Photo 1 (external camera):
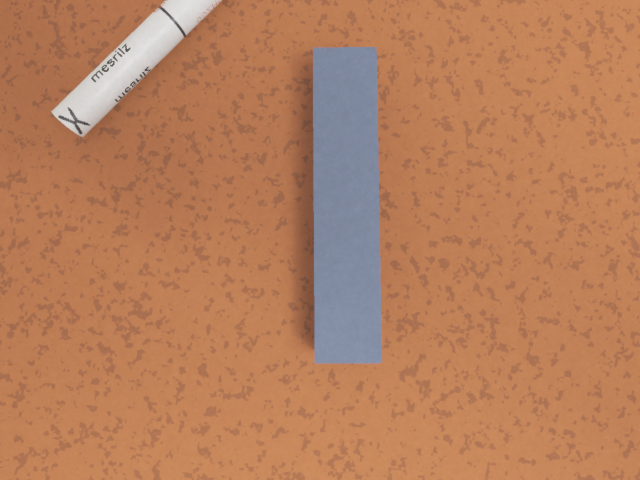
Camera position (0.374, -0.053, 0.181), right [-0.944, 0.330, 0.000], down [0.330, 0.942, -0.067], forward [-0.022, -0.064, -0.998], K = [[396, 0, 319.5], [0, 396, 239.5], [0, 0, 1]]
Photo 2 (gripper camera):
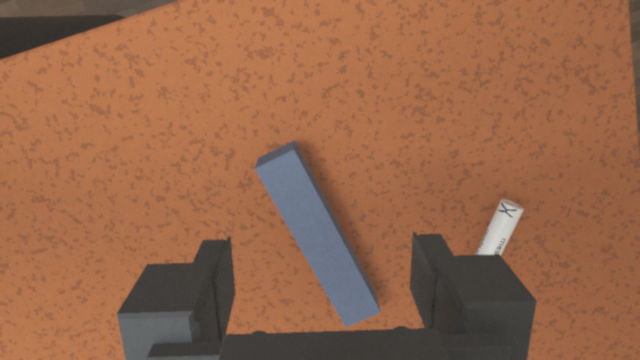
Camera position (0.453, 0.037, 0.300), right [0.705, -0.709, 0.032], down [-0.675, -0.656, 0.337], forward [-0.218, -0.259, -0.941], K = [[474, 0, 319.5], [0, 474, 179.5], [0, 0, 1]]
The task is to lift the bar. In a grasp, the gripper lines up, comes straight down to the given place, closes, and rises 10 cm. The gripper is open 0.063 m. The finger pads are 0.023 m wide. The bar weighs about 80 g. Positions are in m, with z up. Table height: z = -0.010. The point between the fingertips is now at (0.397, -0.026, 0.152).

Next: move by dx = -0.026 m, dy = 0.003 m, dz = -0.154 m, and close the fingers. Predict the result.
It's held firmly, and lifts cleanly.

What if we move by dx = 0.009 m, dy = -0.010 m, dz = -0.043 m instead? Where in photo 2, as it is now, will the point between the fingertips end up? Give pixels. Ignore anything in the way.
(349, 213)

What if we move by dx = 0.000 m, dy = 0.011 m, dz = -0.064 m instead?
(301, 181)

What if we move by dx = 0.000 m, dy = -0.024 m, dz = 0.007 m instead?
(371, 314)

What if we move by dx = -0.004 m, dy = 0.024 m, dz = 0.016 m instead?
(260, 250)

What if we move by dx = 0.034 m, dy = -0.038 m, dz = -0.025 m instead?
(443, 235)

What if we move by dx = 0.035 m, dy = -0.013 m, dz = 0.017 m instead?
(432, 245)

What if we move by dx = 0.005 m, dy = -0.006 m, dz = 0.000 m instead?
(344, 265)
